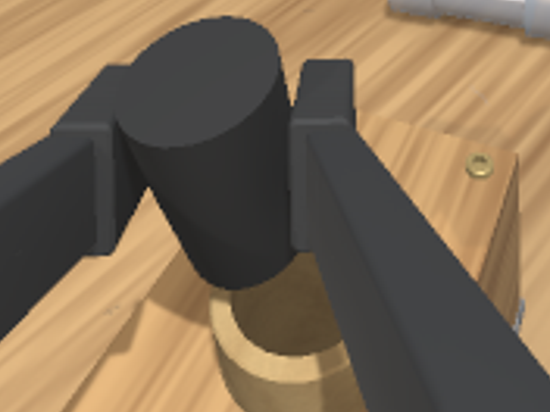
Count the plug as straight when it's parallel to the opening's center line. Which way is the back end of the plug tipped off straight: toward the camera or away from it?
The back end is tipped toward the camera.
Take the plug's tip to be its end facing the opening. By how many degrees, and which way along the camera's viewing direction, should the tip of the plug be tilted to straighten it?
4.8° toward the camera
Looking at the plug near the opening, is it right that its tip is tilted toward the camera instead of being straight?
No
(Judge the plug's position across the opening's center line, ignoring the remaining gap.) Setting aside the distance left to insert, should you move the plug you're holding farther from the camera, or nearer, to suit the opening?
Nearer
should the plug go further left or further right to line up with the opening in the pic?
further right
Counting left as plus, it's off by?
6.3 mm
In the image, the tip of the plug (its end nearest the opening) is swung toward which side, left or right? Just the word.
right
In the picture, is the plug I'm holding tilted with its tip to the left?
No
